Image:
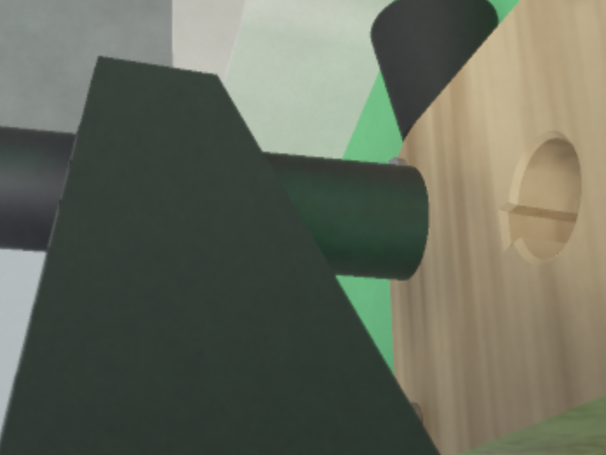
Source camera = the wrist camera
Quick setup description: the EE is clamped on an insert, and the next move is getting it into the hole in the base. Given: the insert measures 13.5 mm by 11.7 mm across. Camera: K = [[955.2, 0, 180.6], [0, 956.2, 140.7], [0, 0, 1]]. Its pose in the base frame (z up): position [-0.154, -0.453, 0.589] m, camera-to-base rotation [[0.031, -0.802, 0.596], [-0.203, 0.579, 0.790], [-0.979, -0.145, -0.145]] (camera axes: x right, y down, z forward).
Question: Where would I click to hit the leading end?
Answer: [405, 223]
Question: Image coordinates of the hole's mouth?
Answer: [542, 197]
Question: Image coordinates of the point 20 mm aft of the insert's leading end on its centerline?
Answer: [213, 206]
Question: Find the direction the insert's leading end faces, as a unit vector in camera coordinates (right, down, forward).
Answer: [0.99, 0.10, 0.14]
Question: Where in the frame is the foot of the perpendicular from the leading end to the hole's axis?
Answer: [421, 179]
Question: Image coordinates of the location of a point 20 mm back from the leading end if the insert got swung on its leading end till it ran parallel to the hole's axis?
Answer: [214, 196]
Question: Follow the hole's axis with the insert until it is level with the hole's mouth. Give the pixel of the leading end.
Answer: [524, 239]
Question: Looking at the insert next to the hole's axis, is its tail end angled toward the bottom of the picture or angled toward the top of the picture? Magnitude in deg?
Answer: Down, 3°
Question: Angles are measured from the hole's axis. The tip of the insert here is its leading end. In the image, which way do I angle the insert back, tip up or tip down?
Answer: Tip down
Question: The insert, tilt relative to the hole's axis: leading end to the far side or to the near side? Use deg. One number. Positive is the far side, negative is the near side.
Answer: 0
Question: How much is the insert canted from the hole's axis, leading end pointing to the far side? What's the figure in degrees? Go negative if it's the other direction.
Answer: 0
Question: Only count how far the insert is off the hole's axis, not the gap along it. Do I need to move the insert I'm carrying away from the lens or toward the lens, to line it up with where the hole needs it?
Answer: I need to move it toward the lens.
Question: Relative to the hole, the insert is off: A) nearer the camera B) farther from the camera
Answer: B
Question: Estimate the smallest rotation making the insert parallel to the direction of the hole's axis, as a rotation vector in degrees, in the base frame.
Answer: [2, 2, 0]
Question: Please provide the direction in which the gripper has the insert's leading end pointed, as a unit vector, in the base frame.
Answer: [0.04, -0.03, -1.00]
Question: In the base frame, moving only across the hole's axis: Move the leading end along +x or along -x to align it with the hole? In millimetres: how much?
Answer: +x, 2.2 mm
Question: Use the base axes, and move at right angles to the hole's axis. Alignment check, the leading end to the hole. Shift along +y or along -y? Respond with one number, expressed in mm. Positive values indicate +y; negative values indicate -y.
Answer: -4.7
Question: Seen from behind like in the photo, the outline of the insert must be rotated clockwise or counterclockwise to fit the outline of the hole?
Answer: clockwise
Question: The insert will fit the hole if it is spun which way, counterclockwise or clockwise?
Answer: clockwise
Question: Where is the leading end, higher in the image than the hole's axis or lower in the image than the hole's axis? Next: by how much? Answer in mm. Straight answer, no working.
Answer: Lower, 4.5 mm
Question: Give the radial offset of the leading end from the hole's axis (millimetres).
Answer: 5.2 mm
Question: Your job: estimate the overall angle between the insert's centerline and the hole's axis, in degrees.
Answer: 3°
